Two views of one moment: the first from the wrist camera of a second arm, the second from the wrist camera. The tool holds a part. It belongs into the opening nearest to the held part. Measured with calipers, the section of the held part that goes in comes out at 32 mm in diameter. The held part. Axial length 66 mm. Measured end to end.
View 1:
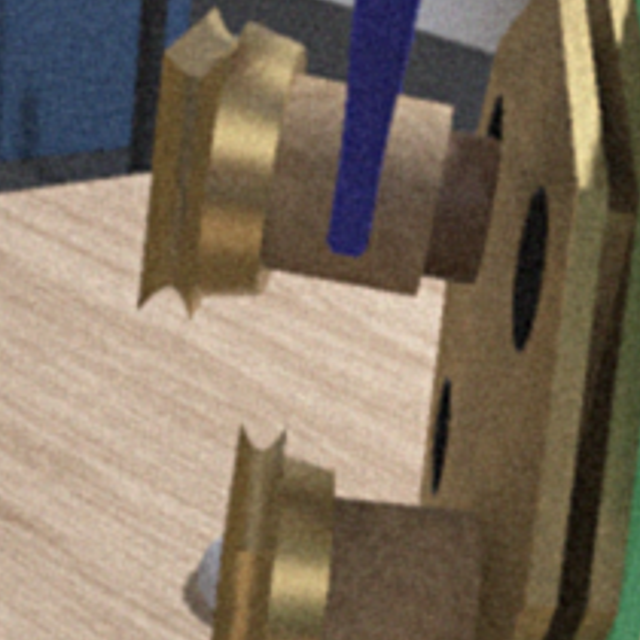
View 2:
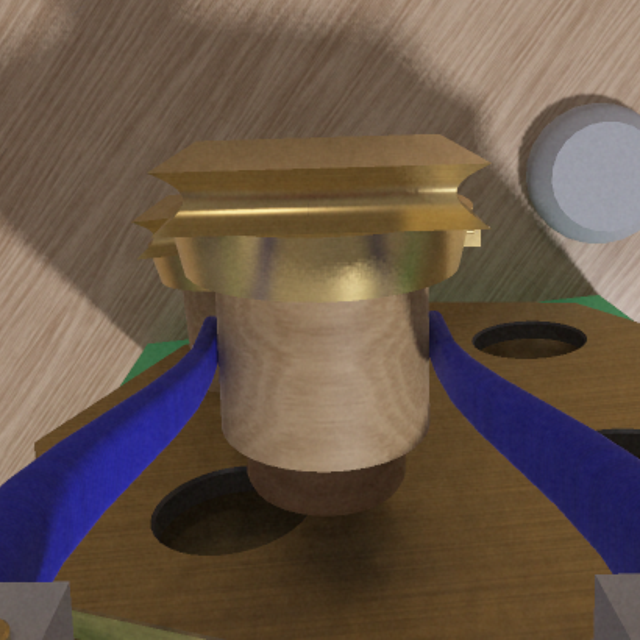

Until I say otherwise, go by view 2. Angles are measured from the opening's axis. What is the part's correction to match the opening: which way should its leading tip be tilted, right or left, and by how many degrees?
Right, 5 degrees

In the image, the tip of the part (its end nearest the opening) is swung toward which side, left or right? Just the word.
left

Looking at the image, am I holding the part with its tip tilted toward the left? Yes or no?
Yes

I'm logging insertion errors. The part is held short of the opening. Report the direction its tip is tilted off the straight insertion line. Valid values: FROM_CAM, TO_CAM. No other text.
FROM_CAM

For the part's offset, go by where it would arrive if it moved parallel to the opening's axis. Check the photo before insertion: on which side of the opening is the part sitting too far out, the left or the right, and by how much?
The right, 20 mm

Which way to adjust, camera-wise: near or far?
Far.
